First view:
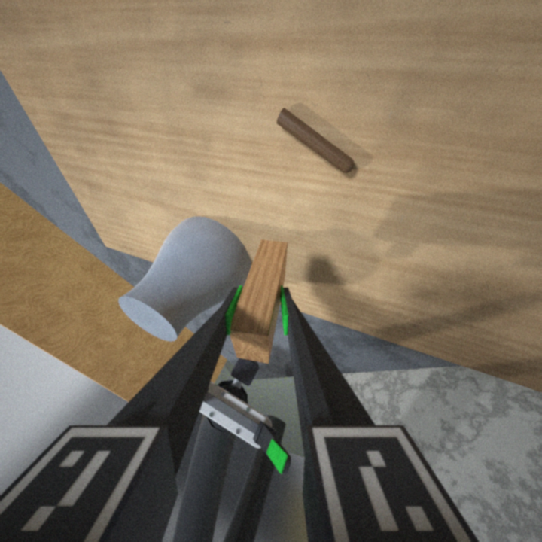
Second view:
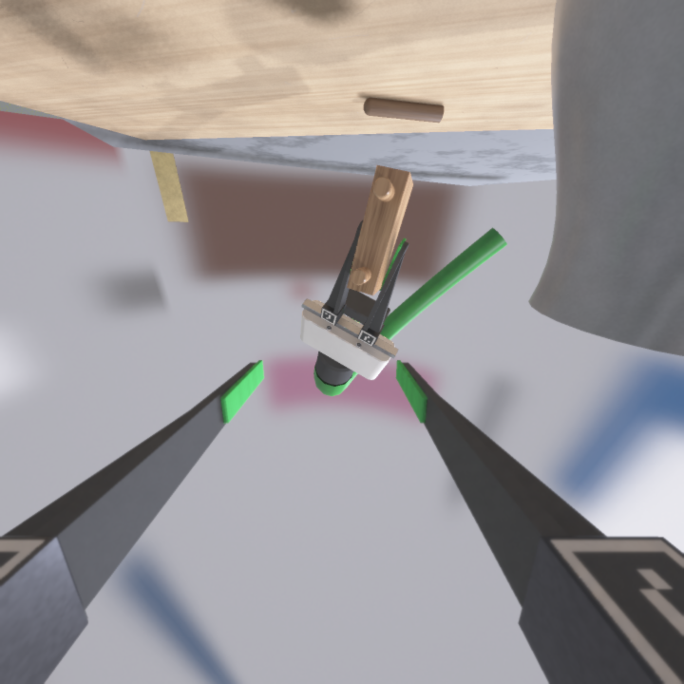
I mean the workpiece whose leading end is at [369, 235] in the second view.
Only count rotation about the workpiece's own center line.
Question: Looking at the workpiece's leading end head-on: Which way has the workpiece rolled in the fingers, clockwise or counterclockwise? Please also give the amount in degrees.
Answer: counterclockwise, 11°
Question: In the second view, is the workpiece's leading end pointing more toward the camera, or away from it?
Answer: toward
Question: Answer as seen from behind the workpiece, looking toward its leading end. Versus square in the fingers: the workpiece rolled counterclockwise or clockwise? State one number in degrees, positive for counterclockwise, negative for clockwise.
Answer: -11
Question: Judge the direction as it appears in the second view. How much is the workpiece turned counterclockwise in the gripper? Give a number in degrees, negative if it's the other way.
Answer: 11
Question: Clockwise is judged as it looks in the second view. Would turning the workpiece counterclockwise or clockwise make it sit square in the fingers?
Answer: clockwise
